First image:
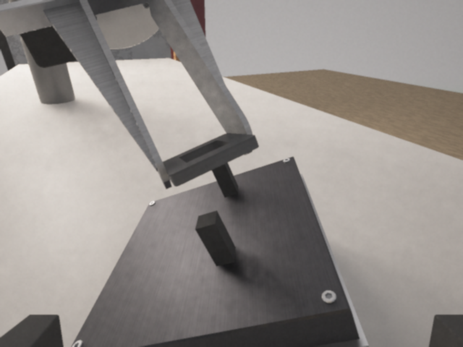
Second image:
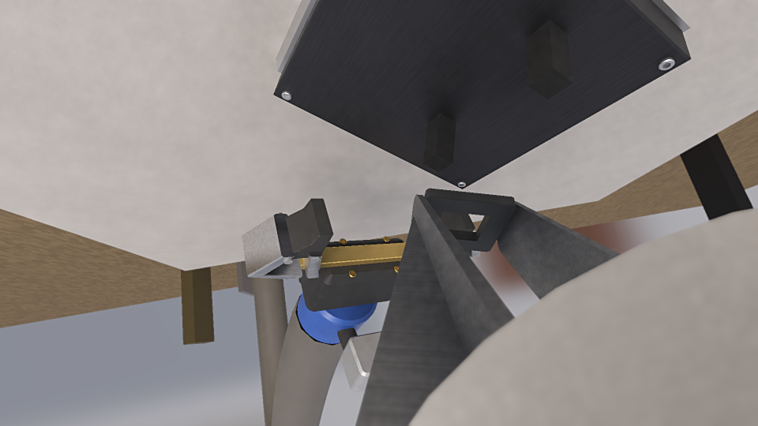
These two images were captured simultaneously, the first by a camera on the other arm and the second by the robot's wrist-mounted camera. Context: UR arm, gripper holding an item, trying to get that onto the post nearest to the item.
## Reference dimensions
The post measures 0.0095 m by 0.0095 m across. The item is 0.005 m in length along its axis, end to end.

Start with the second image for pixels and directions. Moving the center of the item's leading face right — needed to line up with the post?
No

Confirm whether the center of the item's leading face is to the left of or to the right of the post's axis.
Right

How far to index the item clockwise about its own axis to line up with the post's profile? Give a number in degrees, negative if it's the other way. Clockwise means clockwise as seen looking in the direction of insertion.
28

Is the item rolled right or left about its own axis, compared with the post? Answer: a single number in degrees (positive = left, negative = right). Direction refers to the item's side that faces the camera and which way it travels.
28

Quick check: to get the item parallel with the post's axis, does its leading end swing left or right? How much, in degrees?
Right, 5 deg

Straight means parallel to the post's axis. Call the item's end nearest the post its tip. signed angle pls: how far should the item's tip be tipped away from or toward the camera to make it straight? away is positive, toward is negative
-7°

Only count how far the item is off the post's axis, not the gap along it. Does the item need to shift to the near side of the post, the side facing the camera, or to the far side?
near

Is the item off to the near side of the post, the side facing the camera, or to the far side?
far

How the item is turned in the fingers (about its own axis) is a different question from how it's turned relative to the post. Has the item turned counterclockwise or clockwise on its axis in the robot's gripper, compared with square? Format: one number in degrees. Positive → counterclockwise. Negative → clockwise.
-1

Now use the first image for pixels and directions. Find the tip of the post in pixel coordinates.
(206, 219)

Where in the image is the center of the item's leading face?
(207, 160)

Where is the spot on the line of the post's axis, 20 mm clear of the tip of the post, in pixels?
(186, 183)

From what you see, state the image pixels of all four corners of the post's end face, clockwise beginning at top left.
(198, 215), (217, 210), (214, 223), (194, 229)

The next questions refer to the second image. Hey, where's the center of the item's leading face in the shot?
(460, 217)

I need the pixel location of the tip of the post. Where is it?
(437, 163)

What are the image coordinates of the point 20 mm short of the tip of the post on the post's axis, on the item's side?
(433, 201)

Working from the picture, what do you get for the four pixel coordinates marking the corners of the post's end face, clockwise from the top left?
(422, 163), (435, 154), (452, 163), (439, 172)

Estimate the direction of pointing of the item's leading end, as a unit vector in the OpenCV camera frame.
[0.08, -0.81, 0.58]

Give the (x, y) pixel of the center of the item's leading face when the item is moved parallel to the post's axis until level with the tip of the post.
(463, 169)

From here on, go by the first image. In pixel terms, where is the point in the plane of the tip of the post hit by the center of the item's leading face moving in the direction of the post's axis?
(229, 207)

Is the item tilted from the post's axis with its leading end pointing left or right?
Left
